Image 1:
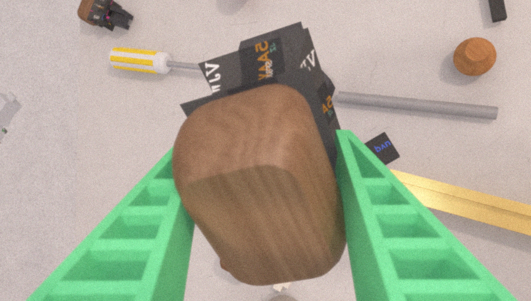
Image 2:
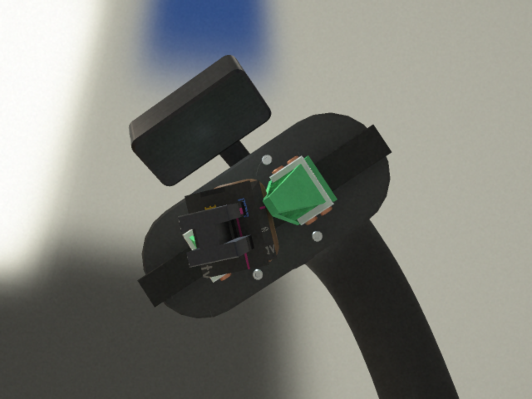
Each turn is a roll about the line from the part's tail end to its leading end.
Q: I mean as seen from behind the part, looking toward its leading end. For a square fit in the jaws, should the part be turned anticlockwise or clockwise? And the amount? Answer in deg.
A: Clockwise, 20°
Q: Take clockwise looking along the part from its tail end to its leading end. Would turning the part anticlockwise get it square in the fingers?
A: No
